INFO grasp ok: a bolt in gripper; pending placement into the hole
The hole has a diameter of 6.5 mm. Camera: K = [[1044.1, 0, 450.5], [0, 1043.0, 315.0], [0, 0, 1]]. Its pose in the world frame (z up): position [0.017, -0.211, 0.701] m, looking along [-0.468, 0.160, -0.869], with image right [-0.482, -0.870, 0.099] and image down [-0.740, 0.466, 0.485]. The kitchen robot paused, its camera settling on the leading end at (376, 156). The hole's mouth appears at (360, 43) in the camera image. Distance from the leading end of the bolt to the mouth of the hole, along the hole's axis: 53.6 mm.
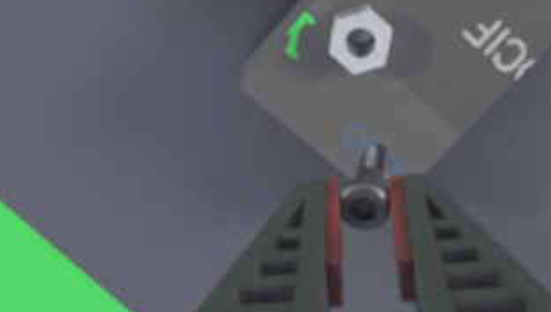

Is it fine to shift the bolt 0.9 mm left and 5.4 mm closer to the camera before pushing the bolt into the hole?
Not yet. Swing the bolt's rear end 7° right, pivoting on its leading end. Then make that move, and slide it straight in.
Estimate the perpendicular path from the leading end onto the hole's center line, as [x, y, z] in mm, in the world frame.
[5.3, -1.5, 0.0]
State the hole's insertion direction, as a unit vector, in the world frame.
[0.00, 0.00, -1.00]
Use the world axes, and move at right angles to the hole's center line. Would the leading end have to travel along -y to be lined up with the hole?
Yes
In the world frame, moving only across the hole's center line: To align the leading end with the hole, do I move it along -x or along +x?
+x
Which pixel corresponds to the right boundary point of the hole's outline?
(375, 41)
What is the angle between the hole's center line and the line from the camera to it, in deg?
15°
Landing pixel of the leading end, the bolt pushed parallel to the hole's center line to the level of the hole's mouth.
(367, 67)
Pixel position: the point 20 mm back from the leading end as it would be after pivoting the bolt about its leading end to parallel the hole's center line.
(381, 203)
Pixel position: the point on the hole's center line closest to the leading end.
(368, 126)
